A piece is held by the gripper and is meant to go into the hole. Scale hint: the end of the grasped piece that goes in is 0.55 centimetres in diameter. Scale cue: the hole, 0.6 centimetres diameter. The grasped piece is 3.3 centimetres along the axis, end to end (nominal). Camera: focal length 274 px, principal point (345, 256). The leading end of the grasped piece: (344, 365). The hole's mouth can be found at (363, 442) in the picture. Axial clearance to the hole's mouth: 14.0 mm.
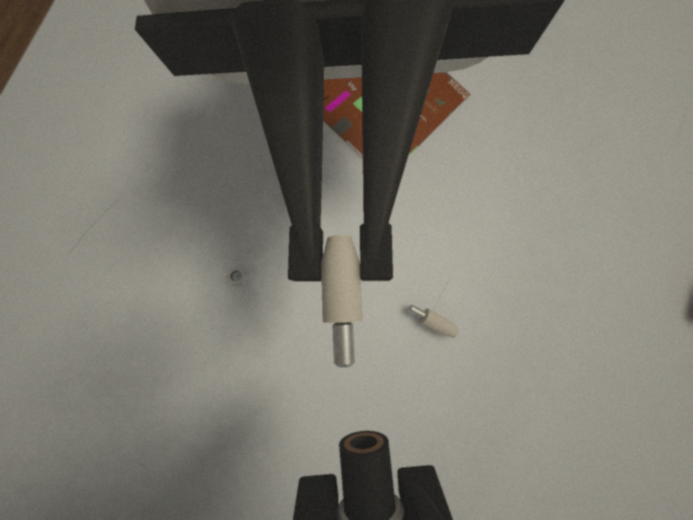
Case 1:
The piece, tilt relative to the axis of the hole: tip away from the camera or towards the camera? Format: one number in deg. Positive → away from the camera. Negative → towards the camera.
-1
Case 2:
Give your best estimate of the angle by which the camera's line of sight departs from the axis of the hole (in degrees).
66 deg
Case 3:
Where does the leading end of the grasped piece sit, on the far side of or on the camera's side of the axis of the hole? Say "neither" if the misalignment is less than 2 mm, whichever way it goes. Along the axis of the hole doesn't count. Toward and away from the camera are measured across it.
Far side
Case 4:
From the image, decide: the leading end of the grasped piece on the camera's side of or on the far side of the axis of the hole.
Far side
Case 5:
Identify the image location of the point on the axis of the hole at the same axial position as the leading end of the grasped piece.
(357, 373)
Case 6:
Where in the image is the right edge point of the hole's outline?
(377, 440)
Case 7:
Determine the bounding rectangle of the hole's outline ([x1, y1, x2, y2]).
[350, 435, 377, 449]
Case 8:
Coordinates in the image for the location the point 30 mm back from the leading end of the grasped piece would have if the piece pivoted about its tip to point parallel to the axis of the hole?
(334, 250)
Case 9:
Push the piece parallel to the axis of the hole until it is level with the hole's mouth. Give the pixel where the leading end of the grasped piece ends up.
(349, 425)
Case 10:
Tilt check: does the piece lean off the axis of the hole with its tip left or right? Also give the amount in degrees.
Left, 3 deg
